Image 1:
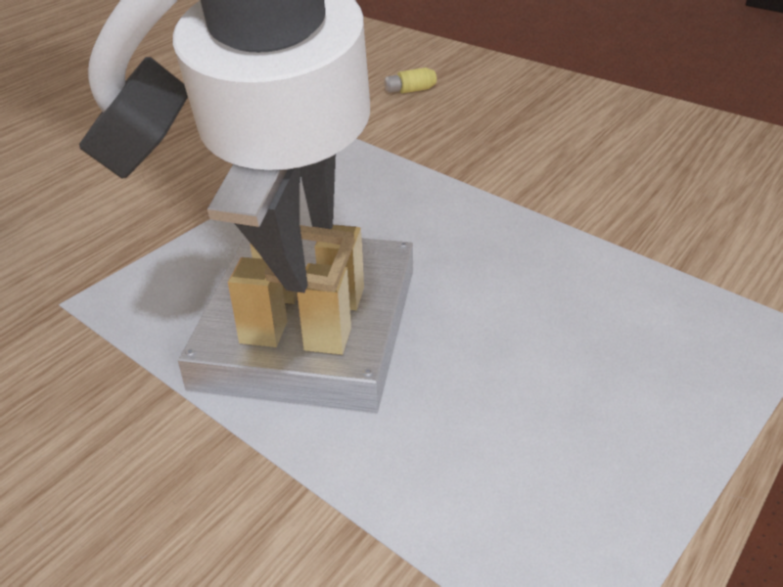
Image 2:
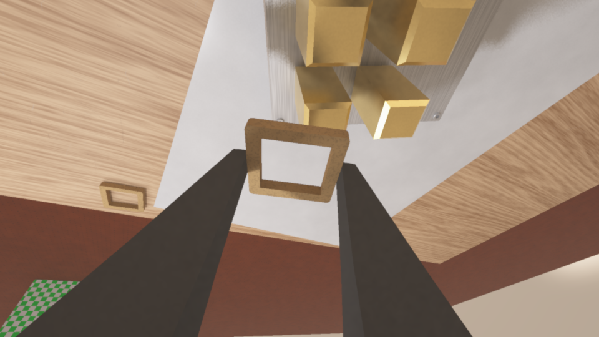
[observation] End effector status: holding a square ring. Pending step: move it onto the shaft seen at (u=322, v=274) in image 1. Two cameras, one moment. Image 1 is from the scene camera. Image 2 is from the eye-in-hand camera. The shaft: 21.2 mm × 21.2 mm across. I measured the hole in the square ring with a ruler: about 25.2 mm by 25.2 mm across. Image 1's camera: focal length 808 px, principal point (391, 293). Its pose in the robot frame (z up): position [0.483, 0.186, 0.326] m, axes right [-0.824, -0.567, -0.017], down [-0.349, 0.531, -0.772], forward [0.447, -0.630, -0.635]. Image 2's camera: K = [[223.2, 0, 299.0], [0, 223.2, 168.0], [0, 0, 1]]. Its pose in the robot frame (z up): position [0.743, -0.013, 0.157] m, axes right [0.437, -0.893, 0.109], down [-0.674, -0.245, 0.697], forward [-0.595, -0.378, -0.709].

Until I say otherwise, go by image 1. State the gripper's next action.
Swing the square ring's rear end 3° to the right and 10° further from the camera, pivoting on its leading end. Roll it 5° anticlockwise, as seen from its rear end. Move the square ring 4.5 mm to the right and 16.5 mm further from the camera. Then guide it straight on.
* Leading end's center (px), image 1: (311, 260)
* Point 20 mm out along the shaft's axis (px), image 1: (319, 243)
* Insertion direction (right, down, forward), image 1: [0.02, 0.77, 0.64]
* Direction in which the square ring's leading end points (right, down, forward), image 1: [0.05, 0.65, 0.76]
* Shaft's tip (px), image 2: (326, 125)
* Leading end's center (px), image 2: (294, 161)
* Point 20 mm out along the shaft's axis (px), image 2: (336, 154)
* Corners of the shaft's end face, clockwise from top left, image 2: (309, 109), (348, 108), (341, 140), (307, 141)
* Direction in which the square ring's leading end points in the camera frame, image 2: [0.07, -0.69, 0.72]
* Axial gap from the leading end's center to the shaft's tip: 22.1 mm
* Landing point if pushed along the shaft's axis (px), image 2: (289, 128)
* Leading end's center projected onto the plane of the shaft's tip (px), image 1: (315, 296)

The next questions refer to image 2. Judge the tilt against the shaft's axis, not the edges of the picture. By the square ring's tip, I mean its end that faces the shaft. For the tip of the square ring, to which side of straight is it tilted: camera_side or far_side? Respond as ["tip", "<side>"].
["tip", "far_side"]

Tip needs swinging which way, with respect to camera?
Toward the camera.

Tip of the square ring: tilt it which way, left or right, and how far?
10° to the left

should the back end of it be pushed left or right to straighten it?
right
